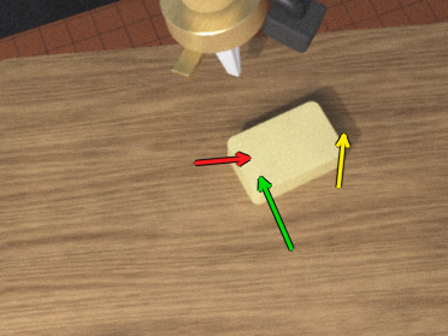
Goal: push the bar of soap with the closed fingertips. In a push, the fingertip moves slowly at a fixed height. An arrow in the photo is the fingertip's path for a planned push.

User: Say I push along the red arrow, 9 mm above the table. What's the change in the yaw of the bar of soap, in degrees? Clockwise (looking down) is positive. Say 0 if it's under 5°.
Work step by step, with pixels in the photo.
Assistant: The push goes from [196, 163] to [248, 158].
In the photo, it goes mostly right.
The center of mass is at [285, 152].
The push's line passes through the center of mass.
Pushing right, through the center of mass, slides it with almost no turn.
Answer: 0
